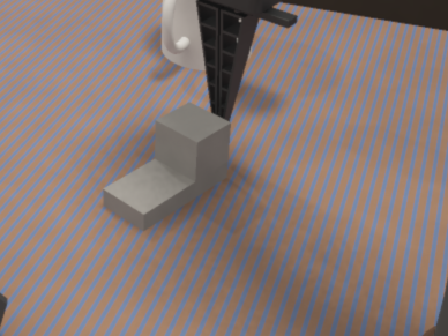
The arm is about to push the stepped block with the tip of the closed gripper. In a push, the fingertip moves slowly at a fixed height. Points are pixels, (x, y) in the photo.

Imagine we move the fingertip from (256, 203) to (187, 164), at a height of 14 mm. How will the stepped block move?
It slides, and turns counterclockwise by about 20° (seen from above).
